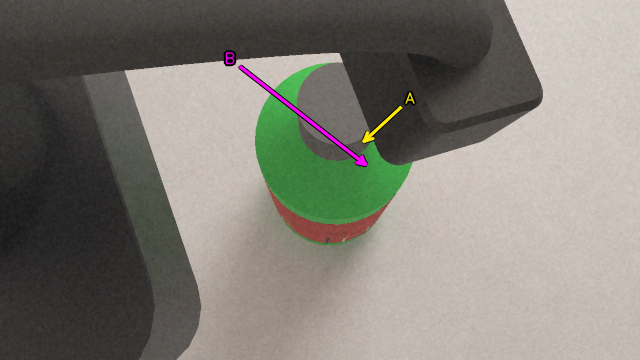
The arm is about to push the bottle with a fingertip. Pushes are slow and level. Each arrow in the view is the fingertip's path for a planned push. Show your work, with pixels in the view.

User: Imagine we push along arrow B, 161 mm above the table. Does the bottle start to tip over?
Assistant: Center of mass: [332, 164]
Path: [240, 67] to [365, 164]
The push is 161 mm up, and the edge of the base is 32 mm past the center of mass.
Tipping takes table friction over about 0.2, and most tables have more.
Answer: Yes.
